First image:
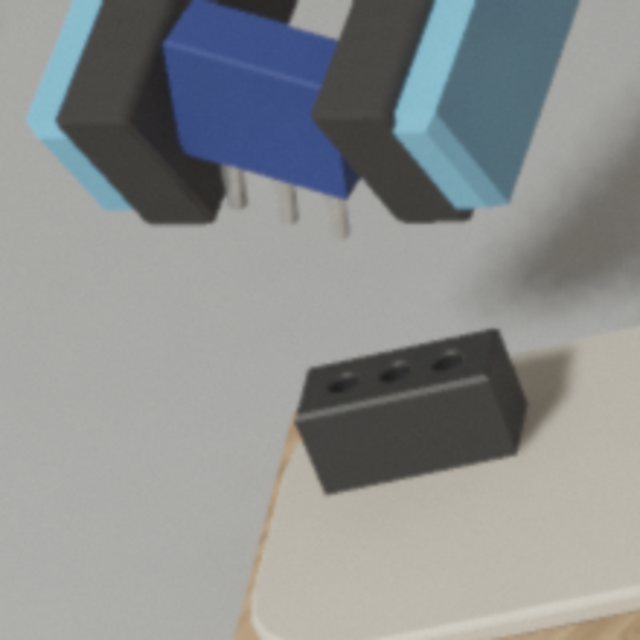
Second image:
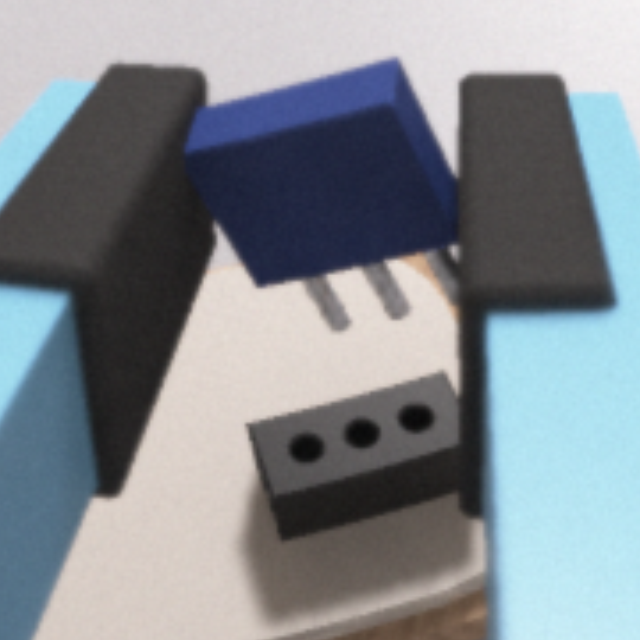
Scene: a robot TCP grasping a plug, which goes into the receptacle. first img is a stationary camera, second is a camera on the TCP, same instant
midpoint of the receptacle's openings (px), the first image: x=395, y=371
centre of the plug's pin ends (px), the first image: x=288, y=217
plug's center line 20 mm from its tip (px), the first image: x=264, y=57
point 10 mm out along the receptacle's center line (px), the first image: x=358, y=281
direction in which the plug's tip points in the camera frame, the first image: [0.01, 0.59, 0.81]
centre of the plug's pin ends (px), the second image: x=399, y=311
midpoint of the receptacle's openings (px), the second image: x=361, y=433
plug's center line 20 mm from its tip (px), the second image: x=297, y=125
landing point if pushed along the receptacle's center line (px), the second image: x=404, y=422
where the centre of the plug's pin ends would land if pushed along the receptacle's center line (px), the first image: x=355, y=379
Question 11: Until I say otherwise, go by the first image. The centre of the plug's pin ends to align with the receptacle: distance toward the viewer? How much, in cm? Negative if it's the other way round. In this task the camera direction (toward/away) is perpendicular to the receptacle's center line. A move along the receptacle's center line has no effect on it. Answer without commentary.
+0.15
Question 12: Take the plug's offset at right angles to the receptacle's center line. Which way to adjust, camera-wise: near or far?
Near.
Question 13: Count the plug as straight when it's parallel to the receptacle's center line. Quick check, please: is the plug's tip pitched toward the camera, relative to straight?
No
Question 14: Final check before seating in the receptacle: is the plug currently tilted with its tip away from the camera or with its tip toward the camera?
It is tilted with its tip 20° away from the camera.
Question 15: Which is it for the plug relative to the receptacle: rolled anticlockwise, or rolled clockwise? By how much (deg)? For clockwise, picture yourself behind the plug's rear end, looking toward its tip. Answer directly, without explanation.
clockwise, 21°
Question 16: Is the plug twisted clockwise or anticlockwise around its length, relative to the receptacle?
clockwise
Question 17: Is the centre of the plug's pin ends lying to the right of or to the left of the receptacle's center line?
left
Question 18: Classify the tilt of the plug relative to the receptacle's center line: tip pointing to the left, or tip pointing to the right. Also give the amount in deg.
left, 10°
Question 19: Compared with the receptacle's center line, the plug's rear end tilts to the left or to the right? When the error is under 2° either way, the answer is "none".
right
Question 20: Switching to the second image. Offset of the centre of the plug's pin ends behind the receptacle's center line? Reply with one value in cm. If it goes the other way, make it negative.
+0.09
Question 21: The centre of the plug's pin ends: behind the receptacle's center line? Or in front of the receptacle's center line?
behind
